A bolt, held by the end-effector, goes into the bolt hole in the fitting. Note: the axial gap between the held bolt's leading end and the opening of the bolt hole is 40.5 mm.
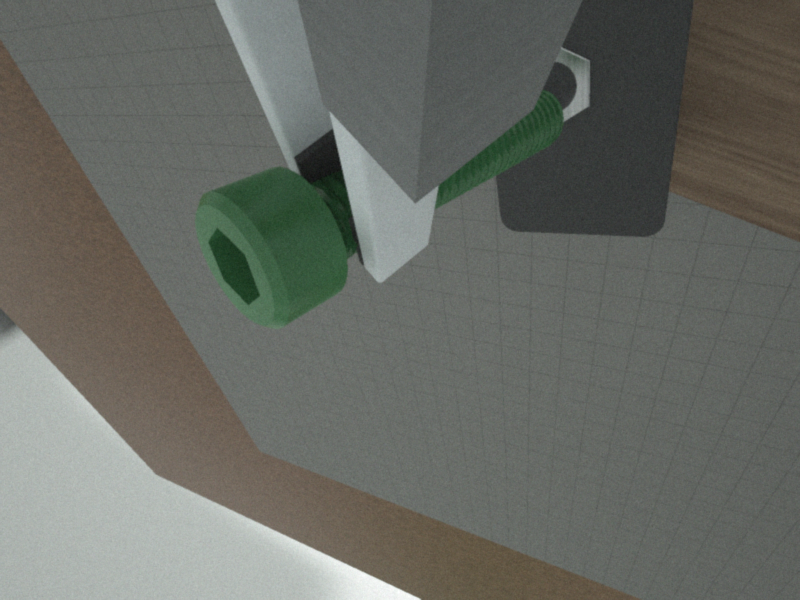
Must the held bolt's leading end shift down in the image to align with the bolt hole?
yes

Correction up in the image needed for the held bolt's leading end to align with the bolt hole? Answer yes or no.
no

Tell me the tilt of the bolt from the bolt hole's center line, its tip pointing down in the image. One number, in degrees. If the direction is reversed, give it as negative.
+3

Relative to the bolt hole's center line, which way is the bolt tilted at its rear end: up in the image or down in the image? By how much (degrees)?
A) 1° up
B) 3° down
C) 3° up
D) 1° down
C
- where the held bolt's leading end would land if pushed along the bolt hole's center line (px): (563, 79)
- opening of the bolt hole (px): (550, 88)
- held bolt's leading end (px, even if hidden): (538, 118)

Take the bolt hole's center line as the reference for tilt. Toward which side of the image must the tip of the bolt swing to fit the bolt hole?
Left

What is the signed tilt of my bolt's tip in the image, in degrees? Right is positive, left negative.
18°
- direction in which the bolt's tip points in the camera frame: [0.68, -0.47, 0.56]
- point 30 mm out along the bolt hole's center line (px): (532, 116)
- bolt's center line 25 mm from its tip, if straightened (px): (519, 149)
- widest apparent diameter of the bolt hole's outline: 53 px
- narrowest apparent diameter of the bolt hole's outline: 50 px
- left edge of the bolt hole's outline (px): (526, 84)
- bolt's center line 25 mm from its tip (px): (497, 138)
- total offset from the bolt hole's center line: 5.8 mm
